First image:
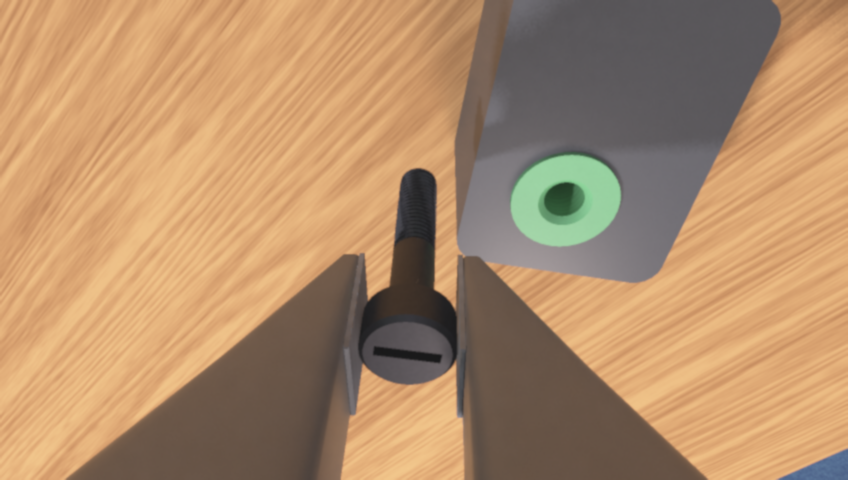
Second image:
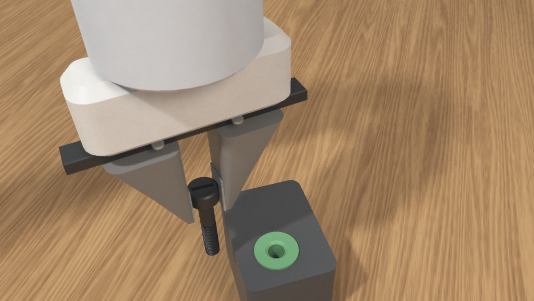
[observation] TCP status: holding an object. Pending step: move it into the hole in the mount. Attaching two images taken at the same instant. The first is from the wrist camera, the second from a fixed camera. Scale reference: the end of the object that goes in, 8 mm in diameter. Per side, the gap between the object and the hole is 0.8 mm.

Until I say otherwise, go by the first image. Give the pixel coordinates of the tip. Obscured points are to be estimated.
(418, 183)

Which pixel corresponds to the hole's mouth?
(565, 203)

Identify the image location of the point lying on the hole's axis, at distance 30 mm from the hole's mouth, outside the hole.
(588, 287)

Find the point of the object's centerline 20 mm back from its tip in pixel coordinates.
(415, 238)

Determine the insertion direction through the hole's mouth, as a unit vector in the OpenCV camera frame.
[0.03, -0.59, 0.80]

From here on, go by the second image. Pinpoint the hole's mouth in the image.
(276, 249)

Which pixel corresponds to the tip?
(212, 250)

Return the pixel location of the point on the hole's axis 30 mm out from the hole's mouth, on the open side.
(275, 214)

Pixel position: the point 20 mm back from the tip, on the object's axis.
(208, 226)

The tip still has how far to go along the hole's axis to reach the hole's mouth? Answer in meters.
0.0081 m

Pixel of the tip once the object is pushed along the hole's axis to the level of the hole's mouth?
(214, 258)

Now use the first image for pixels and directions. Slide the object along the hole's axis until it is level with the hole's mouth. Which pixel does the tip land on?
(419, 164)

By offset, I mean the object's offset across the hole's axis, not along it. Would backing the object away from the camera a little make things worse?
No

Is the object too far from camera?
No

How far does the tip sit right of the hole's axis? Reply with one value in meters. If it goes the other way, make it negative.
-0.0317

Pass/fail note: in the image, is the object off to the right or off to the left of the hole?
Off to the left

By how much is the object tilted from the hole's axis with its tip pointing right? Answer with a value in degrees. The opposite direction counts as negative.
0

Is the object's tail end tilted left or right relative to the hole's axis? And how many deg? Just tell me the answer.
0 degrees

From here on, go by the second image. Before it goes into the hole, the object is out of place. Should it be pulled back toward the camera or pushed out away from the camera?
Pushed out

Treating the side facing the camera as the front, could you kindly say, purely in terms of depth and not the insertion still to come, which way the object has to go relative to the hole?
Toward the back
